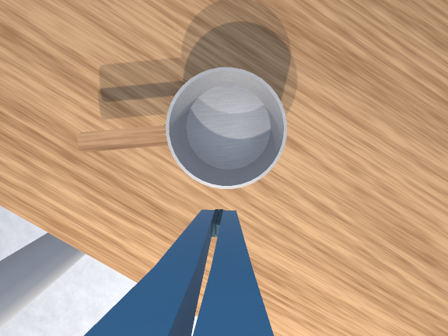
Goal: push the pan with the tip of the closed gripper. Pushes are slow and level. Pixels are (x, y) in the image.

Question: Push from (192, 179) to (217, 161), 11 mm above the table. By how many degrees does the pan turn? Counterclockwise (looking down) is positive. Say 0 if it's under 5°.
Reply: 19
